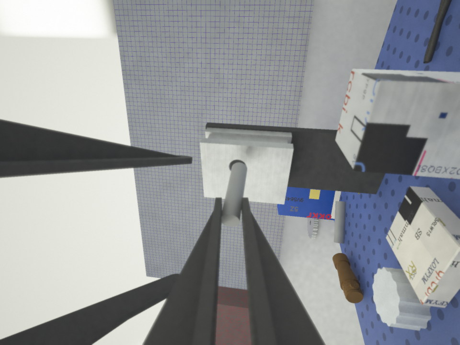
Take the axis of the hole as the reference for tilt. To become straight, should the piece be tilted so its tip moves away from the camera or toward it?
It should be tilted so its tip moves away from the camera.
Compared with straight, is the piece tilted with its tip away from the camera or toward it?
It's tilted with its tip toward the camera.
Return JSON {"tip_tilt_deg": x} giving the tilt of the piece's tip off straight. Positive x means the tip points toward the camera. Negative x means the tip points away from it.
{"tip_tilt_deg": 5}
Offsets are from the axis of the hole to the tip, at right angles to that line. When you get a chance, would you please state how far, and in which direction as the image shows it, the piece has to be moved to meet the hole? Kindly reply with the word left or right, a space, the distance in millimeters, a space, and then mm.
left 1.6 mm
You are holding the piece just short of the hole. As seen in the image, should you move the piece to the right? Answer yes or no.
No
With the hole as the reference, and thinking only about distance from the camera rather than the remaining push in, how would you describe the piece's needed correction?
Further from the camera
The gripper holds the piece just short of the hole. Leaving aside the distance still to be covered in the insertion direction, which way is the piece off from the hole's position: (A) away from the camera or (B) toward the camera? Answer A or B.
B
